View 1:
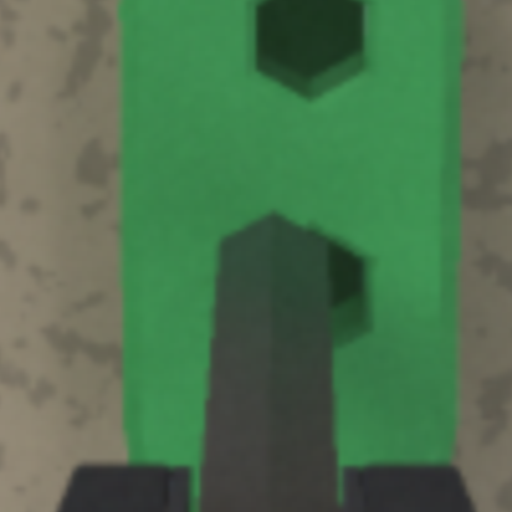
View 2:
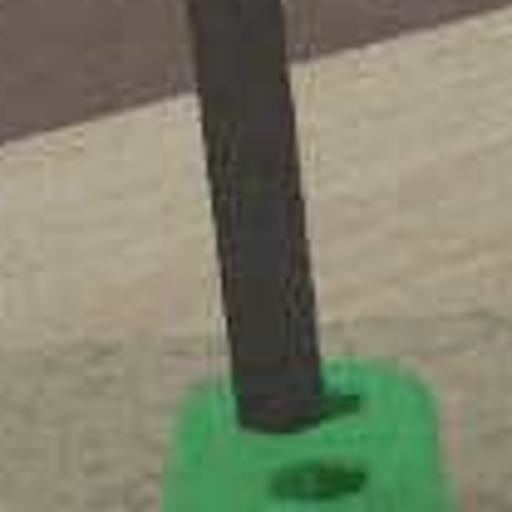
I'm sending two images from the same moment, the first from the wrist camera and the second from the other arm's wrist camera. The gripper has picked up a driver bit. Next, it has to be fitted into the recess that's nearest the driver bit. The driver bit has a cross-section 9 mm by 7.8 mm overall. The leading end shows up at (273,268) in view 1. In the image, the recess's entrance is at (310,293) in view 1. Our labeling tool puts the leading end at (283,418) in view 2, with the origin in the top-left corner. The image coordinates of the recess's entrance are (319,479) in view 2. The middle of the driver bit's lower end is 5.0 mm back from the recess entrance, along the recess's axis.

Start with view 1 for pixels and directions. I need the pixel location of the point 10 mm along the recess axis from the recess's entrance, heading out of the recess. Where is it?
(311,325)
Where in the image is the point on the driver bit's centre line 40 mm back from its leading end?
(269,465)
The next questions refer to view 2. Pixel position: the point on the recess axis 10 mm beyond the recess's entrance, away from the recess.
(308,375)
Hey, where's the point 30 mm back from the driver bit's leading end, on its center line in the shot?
(246,101)
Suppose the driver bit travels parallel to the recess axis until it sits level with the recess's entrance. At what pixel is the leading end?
(288,469)
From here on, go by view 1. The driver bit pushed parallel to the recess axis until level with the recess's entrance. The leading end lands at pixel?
(273,253)
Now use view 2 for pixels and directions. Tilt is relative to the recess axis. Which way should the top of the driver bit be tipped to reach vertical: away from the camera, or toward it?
away
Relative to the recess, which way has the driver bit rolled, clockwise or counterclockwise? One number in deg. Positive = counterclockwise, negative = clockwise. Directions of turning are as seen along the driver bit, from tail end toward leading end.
0
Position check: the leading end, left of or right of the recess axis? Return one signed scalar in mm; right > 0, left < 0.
-2.6
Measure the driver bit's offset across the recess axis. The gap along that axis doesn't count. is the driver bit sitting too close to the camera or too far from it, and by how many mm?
too far from the camera, 3.1 mm
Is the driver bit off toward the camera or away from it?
away
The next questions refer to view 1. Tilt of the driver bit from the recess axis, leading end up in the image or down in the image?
up
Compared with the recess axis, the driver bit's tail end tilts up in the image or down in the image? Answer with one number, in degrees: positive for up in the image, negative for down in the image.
-4
